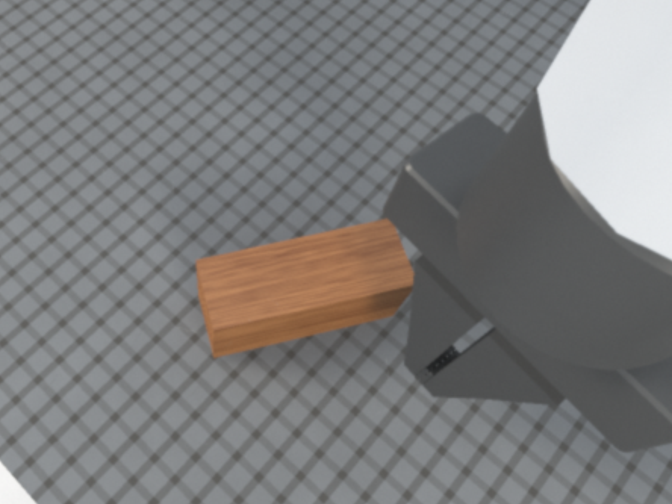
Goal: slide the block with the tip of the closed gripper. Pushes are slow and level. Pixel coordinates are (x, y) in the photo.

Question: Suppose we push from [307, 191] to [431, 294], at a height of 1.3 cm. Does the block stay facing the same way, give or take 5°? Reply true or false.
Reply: false
